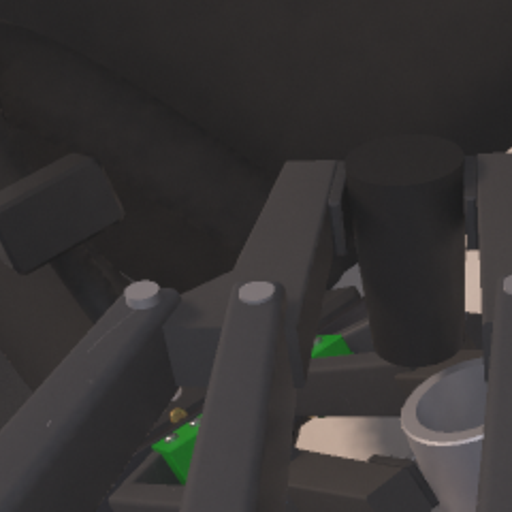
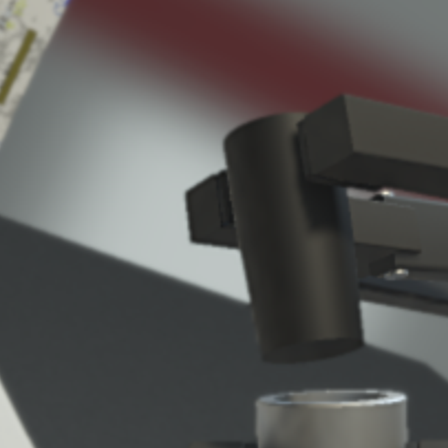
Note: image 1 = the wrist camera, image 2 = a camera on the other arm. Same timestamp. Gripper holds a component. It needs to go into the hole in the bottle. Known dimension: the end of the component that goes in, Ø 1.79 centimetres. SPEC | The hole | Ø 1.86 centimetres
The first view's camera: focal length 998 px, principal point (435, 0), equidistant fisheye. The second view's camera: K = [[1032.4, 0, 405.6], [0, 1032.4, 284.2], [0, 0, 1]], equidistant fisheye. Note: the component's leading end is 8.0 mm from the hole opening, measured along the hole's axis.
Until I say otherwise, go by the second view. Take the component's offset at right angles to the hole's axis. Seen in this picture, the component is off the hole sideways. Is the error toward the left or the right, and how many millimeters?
Toward the left, 2.6 mm

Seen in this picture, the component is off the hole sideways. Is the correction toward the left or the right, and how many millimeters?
Toward the right, 2.6 mm

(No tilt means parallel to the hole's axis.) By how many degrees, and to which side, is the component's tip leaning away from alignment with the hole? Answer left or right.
7.2 degrees, right

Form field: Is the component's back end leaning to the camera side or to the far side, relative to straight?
The back end leans 14.0° to the far side.

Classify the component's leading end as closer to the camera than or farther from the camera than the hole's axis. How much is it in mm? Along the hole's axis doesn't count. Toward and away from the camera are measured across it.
11.2 mm closer

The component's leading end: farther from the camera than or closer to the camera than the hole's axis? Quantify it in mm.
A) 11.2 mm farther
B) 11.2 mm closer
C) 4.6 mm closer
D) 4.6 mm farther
B
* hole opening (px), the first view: (468, 397)
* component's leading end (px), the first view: (418, 340)
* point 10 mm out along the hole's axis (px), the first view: (449, 350)
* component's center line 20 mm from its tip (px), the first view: (410, 241)
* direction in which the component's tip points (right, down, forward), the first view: [0.06, 0.96, 0.28]
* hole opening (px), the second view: (330, 397)
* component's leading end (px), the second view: (313, 351)
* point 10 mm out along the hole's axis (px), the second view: (329, 335)
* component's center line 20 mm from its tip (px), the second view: (293, 226)
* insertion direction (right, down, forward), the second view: [0.03, 1.00, -0.02]
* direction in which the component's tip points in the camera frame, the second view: [0.17, 0.95, -0.24]
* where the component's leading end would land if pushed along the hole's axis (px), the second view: (314, 404)
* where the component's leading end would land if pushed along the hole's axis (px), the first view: (433, 376)
